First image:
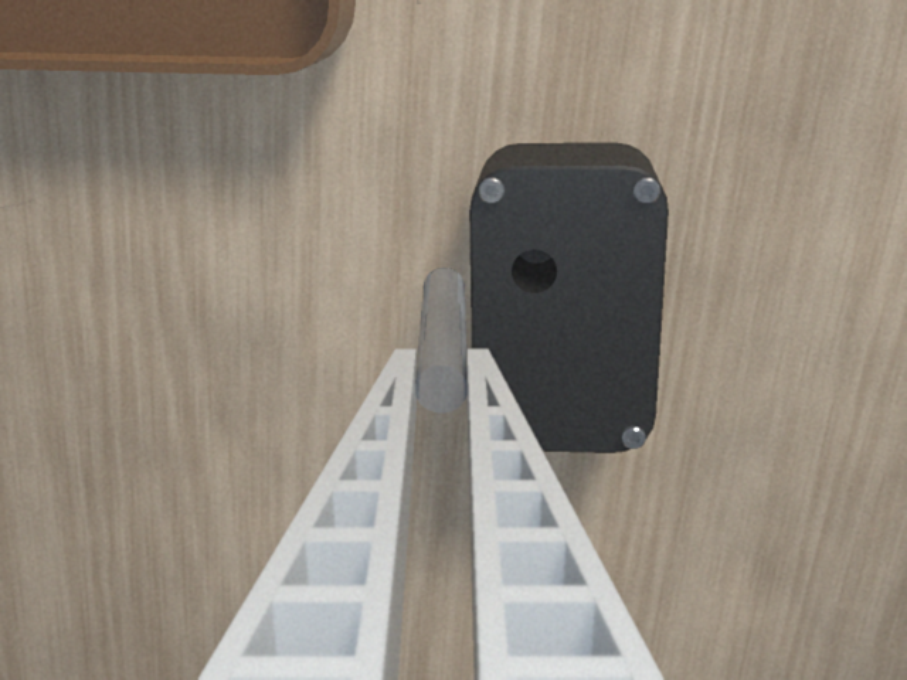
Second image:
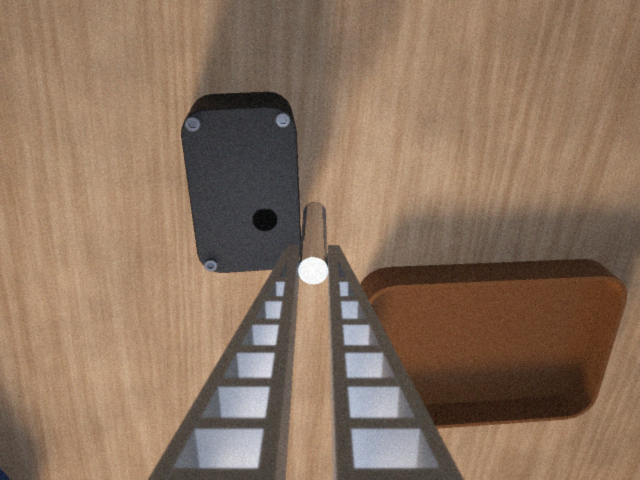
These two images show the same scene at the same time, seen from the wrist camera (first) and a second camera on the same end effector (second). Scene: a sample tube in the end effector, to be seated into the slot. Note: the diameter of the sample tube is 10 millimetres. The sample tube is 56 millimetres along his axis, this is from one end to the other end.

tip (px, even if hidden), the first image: (444,285)
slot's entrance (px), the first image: (534,271)
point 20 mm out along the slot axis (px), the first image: (532,298)
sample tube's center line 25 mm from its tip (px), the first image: (443,325)
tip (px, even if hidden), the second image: (314,212)
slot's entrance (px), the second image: (264,219)
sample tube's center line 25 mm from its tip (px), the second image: (314,234)
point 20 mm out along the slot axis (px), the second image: (265,239)
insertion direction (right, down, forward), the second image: [-0.10, -0.43, 0.90]
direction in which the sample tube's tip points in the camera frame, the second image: [0.00, -0.40, 0.92]
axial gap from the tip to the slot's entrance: 2.2 mm
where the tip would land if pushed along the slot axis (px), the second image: (314,210)
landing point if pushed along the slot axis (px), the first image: (445,282)

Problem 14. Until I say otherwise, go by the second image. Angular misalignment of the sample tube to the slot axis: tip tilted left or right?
right

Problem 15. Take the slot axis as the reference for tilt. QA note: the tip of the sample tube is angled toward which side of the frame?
Right

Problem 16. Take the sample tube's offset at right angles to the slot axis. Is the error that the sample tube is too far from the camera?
No

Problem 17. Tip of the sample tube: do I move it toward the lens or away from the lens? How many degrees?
Toward the lens, 3°

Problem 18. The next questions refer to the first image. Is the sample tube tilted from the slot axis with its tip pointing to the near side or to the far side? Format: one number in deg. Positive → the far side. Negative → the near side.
-1

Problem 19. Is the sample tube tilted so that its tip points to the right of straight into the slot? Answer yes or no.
no

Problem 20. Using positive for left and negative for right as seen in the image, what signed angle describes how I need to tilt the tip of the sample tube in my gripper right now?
-6°

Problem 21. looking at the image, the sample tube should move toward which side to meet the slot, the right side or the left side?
the right side
